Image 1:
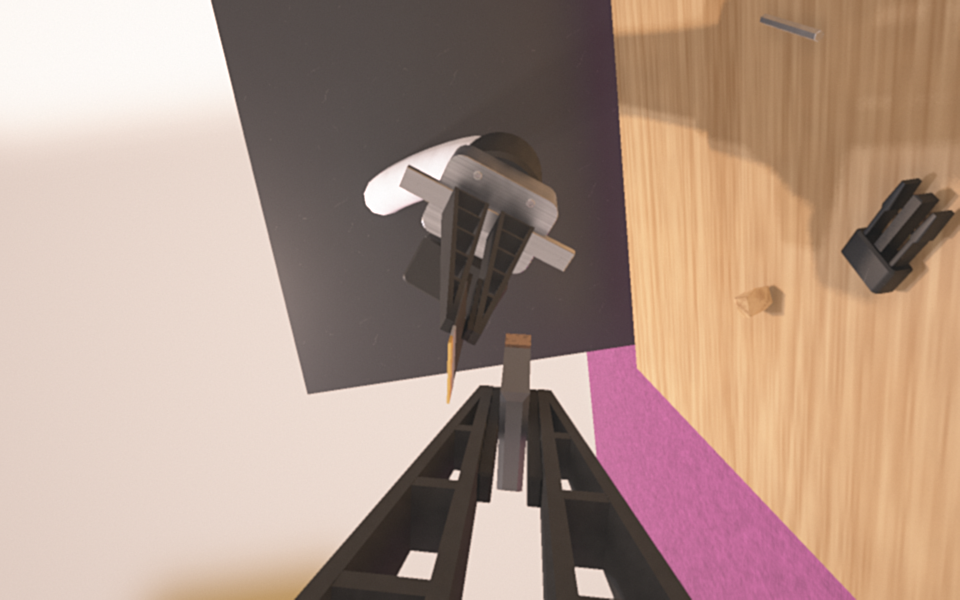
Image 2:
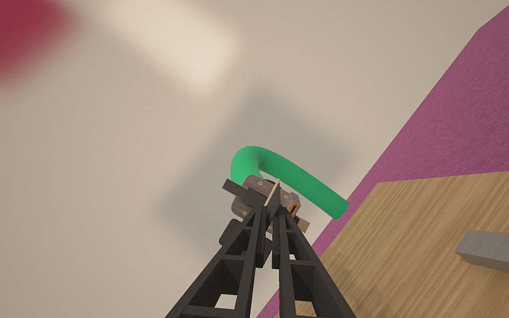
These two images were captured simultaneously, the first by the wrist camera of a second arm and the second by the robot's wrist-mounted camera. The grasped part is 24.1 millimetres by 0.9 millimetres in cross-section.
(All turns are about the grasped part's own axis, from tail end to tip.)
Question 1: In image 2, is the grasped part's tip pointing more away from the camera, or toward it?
Away

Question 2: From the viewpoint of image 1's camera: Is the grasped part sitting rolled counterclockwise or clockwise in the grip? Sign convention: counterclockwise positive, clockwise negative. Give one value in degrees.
24

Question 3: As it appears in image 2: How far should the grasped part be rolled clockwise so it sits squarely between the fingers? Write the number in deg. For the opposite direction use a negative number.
-24

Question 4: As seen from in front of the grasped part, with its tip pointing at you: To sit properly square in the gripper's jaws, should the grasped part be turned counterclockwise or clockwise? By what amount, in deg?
24 degrees clockwise
